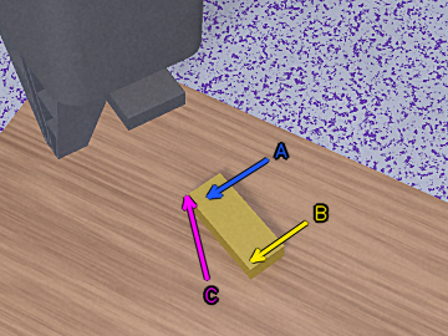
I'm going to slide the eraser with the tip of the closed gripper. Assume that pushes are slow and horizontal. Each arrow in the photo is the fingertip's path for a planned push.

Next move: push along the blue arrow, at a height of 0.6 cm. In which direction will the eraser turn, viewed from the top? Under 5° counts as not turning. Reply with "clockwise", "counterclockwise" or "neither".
counterclockwise

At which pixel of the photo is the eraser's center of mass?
(235, 225)

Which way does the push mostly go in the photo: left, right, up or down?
left

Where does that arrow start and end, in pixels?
From (266, 160) to (209, 196)
